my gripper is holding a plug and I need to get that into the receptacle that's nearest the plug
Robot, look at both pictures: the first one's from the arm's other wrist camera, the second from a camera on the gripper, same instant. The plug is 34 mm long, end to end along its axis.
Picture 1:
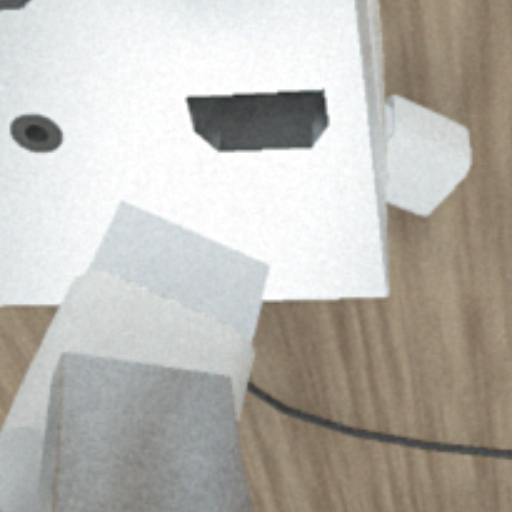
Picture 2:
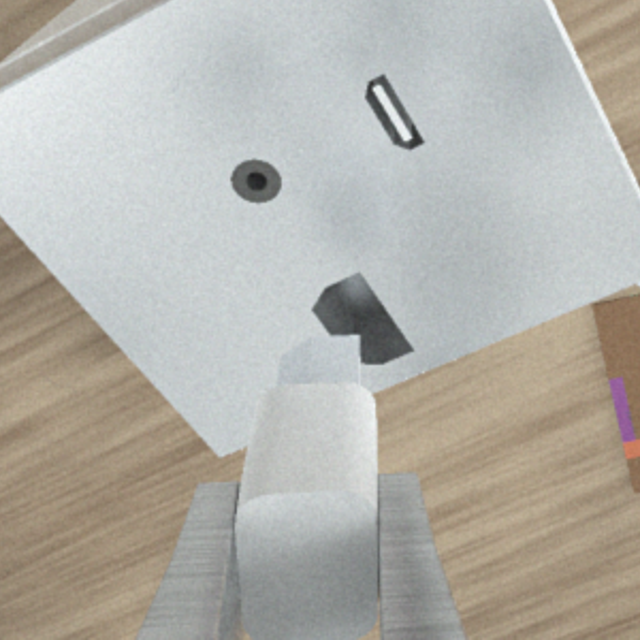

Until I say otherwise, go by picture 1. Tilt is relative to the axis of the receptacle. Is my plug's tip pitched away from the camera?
Yes.

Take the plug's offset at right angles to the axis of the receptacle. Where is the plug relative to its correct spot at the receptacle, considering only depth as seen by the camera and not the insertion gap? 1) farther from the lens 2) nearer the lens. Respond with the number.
1

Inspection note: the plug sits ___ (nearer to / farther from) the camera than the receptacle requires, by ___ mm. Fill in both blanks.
Farther from, 2.7 mm

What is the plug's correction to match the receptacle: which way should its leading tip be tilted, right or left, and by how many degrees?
Left, 8 degrees

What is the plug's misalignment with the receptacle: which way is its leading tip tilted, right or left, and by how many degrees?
Right, 8 degrees

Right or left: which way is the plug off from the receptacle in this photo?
It's off to the left.

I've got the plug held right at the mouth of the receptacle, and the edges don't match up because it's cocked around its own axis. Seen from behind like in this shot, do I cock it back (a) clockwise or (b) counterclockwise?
b

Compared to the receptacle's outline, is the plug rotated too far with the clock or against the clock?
with

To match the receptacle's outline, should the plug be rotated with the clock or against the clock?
against
